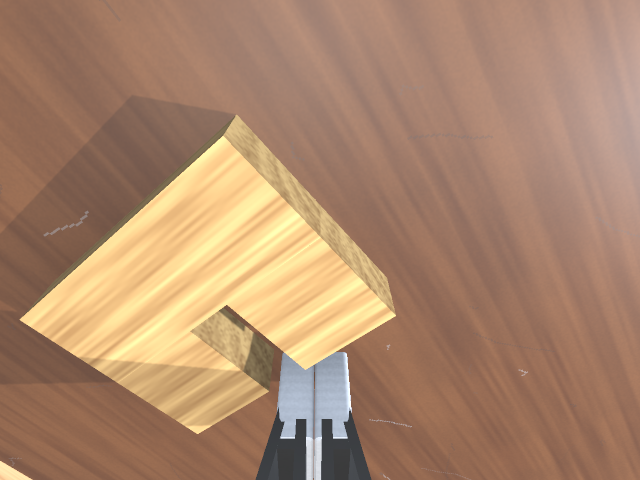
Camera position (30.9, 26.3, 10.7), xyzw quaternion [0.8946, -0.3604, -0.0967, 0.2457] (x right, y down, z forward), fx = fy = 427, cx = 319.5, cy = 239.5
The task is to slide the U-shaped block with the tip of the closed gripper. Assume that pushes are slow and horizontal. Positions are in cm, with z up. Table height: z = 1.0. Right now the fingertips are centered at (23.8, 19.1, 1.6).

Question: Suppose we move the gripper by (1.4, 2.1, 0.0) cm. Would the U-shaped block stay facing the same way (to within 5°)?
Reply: No

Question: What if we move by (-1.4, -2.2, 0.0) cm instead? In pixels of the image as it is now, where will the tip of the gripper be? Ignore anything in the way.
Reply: (330, 429)

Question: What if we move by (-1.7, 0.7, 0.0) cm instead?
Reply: (260, 391)

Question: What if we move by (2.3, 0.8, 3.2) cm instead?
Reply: (367, 421)
